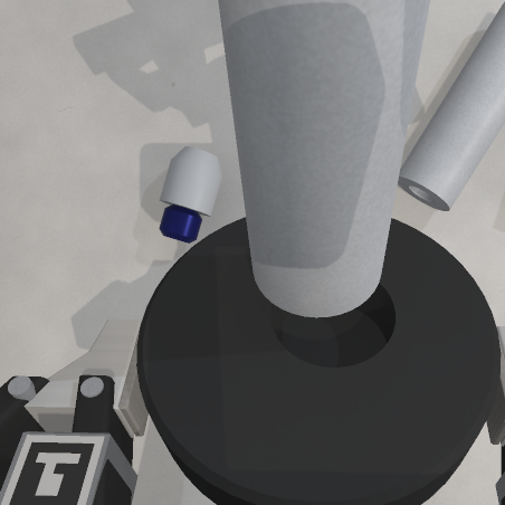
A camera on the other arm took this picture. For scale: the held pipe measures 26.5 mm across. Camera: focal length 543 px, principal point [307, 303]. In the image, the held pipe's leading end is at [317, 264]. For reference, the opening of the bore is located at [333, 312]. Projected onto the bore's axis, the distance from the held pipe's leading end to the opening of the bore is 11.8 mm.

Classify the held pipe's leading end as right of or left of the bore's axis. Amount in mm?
3.7 mm left

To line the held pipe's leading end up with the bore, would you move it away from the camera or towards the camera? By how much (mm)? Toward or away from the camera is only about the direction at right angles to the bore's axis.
3.8 mm towards

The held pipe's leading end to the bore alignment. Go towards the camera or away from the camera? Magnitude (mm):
3.8 mm towards

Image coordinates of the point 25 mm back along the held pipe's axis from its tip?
[319, 169]

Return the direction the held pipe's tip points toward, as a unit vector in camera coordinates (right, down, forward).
[0.00, 0.58, 0.81]

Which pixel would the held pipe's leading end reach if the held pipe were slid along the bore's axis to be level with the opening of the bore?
[316, 298]

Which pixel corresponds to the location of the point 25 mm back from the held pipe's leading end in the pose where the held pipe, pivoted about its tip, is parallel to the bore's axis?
[318, 168]
